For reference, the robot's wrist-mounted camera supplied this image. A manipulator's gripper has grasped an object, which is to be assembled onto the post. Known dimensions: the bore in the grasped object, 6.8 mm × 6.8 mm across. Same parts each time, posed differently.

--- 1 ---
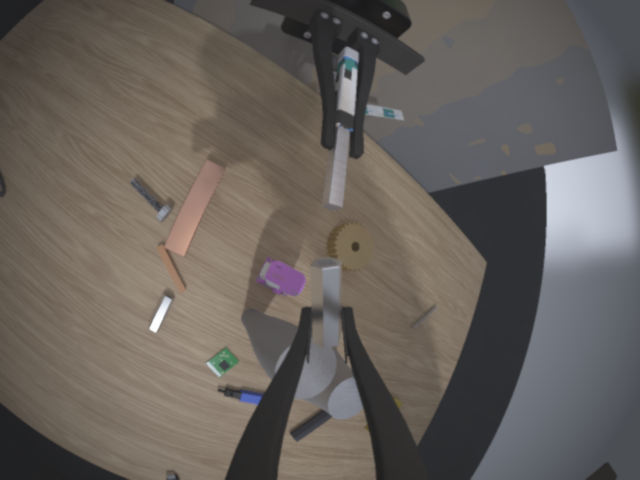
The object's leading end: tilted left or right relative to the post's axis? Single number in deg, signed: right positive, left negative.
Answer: -7.1

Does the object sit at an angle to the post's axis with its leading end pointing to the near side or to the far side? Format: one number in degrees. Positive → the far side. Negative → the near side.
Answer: -29.0

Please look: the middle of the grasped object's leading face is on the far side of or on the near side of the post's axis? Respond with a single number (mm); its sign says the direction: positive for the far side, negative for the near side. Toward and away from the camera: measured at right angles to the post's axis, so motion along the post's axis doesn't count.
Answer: 4.6

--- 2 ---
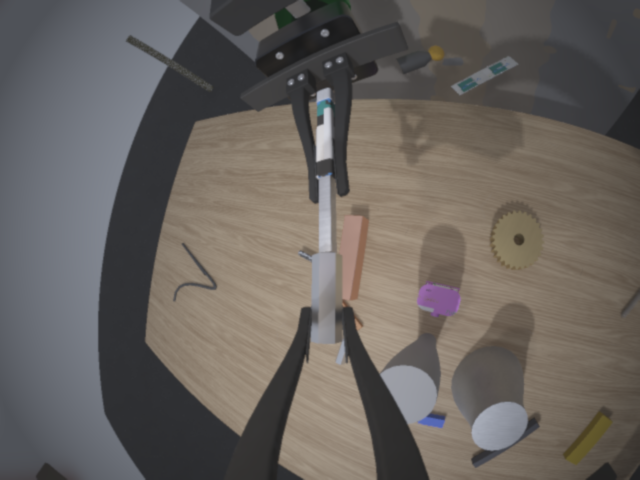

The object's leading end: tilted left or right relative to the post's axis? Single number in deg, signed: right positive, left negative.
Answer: 0.4

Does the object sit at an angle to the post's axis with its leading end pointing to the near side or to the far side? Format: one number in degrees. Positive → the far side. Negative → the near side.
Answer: 0.3

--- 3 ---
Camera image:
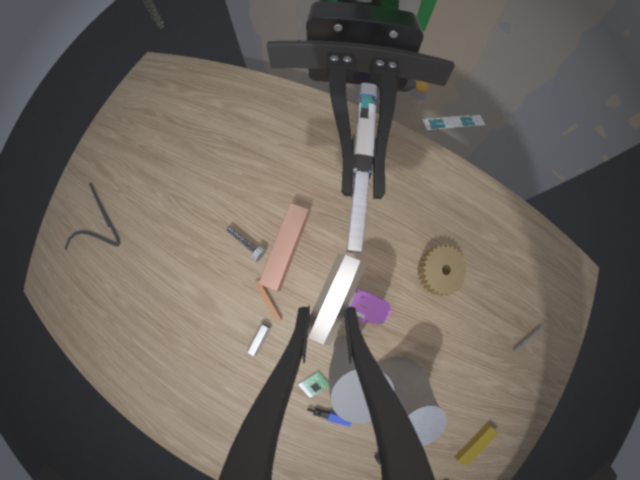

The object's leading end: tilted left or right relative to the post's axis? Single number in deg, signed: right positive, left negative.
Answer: 16.0

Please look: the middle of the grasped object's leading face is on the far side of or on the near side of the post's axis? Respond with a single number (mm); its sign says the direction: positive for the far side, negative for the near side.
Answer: 4.4

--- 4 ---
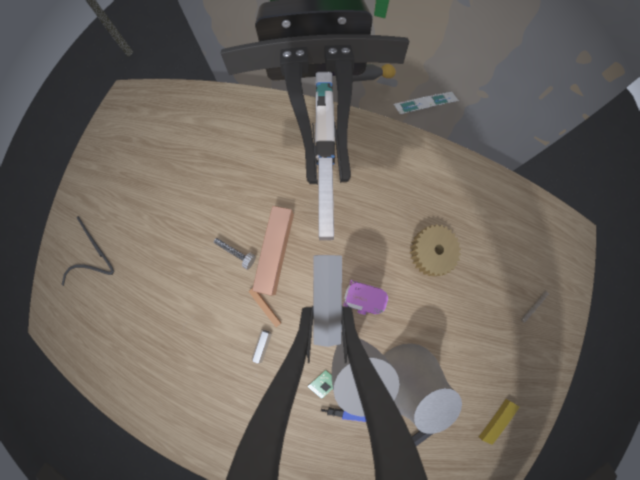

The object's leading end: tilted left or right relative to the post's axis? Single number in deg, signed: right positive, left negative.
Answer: 0.6

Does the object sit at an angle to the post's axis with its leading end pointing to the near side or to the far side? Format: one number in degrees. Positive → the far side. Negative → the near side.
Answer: -9.1

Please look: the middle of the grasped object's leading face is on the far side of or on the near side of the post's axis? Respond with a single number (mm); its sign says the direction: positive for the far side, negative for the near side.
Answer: 4.4

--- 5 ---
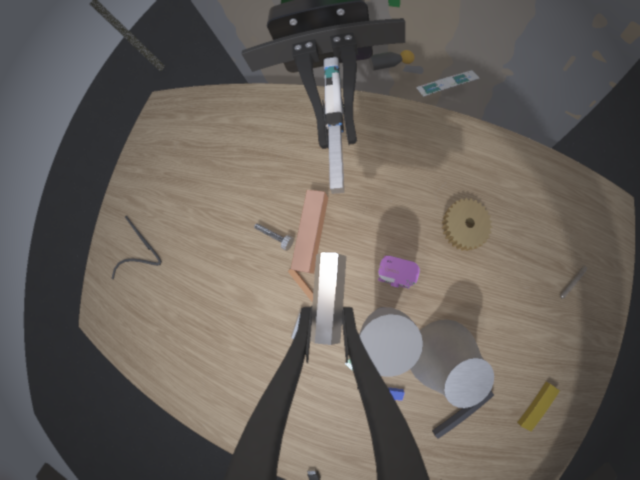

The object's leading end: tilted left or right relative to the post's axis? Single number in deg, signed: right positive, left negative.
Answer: 4.6

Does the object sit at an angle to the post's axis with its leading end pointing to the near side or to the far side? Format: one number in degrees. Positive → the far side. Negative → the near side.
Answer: -1.5

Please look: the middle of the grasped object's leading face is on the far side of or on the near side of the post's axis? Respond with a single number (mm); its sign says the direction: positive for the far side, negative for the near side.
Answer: -1.0

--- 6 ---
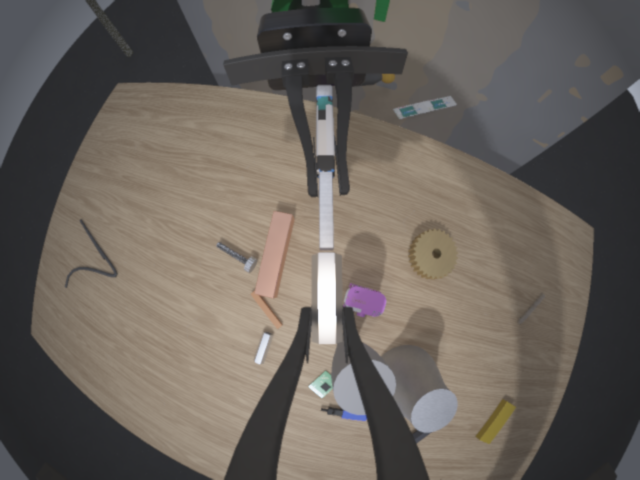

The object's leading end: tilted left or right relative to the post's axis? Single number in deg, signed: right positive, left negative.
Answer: 0.0

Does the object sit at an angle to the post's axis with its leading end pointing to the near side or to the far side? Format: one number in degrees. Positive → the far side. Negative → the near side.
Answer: 0.0

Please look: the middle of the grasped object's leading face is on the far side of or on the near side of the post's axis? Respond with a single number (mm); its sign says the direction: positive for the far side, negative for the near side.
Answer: 0.0

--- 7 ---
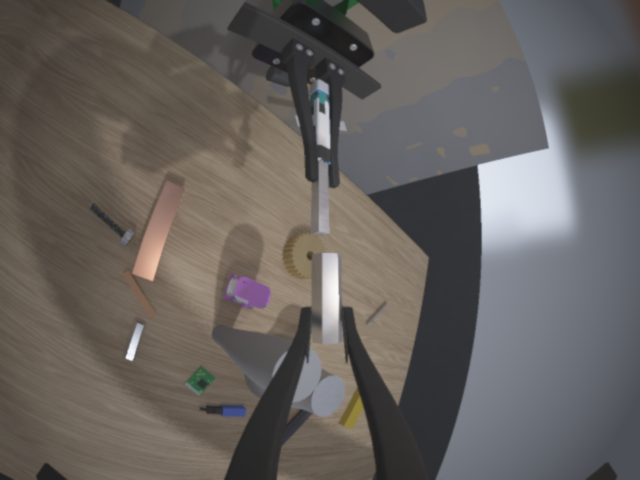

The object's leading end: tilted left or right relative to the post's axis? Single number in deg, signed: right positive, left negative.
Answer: 0.2

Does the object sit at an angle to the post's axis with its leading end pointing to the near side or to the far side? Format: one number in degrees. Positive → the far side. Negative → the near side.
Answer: 0.1

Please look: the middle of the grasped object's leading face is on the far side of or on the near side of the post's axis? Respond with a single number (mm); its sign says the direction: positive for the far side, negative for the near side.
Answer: -3.5

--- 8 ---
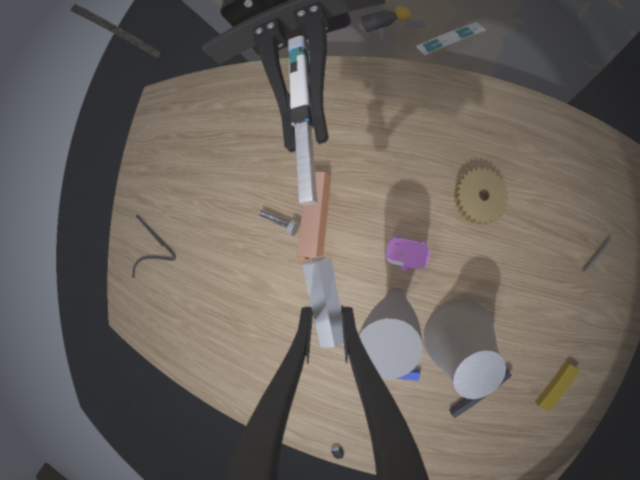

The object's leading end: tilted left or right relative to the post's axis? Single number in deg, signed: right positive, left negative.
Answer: -6.7

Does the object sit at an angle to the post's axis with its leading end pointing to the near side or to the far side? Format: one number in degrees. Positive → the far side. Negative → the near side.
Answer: -13.1

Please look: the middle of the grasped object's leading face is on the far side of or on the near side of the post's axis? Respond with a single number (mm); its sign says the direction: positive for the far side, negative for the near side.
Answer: -0.2
